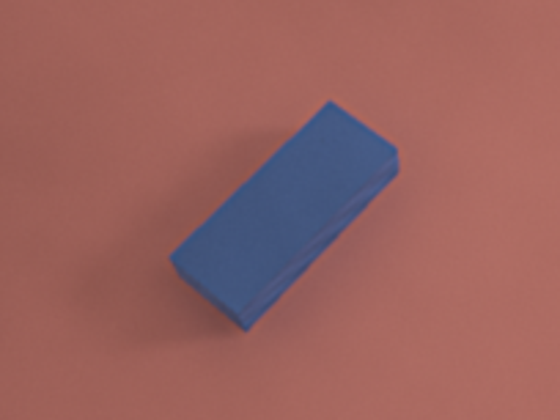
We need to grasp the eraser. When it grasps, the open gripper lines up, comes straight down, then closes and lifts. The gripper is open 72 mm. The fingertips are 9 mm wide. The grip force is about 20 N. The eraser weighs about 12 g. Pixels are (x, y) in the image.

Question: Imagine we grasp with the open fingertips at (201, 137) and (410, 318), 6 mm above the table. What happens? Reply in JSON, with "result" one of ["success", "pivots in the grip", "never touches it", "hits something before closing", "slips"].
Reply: {"result": "success"}
